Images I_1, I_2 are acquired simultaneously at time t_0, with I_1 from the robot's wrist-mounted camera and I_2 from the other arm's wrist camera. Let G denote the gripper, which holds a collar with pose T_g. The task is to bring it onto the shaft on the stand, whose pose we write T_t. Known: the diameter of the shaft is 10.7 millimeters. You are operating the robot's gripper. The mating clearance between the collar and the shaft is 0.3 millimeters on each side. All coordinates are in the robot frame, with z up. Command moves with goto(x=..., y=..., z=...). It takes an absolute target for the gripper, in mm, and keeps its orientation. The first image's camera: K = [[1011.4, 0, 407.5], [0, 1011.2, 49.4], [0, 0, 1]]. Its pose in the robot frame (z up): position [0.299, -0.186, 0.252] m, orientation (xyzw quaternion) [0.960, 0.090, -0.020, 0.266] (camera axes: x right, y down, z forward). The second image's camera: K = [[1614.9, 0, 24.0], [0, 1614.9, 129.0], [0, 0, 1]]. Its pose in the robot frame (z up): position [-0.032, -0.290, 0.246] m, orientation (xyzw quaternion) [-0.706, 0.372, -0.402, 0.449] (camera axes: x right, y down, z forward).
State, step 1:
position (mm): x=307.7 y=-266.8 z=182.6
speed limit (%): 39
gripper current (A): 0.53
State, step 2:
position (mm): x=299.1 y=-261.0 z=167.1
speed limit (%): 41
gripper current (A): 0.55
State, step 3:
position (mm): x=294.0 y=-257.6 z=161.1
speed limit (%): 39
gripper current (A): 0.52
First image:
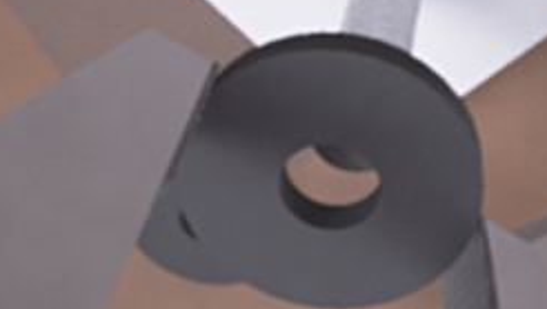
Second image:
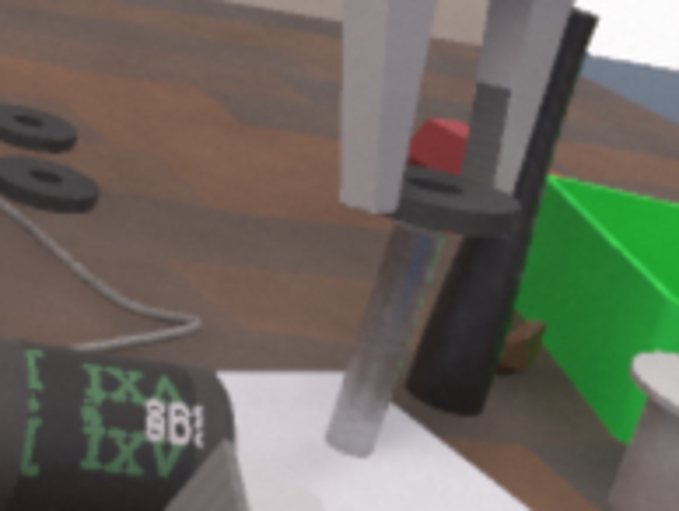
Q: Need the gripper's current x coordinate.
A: 294.0
